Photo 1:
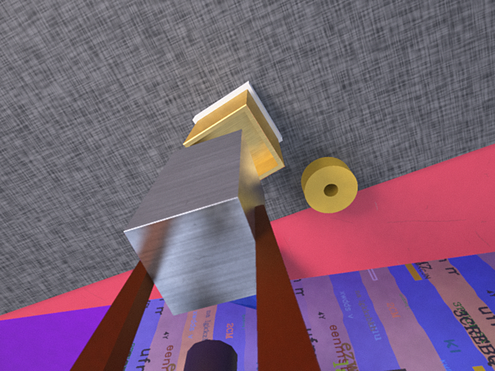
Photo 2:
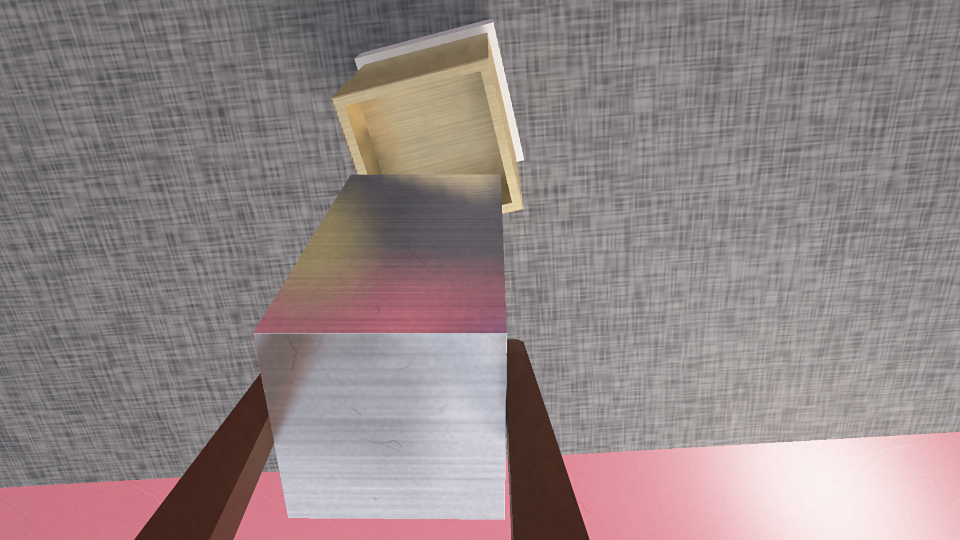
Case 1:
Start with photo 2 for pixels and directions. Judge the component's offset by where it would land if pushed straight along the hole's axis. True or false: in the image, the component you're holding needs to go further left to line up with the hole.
True
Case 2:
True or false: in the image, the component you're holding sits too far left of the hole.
False
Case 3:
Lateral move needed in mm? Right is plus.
-4.1 mm
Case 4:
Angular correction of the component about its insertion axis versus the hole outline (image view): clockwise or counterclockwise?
counterclockwise
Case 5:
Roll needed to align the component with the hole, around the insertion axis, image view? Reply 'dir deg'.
ccw 13.5
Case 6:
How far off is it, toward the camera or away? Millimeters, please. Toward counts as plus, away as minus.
-7.6 mm
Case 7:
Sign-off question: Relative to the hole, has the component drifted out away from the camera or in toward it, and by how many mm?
Out away from the camera, 7.6 mm
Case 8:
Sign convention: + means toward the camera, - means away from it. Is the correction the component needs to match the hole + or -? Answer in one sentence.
The correction is +.
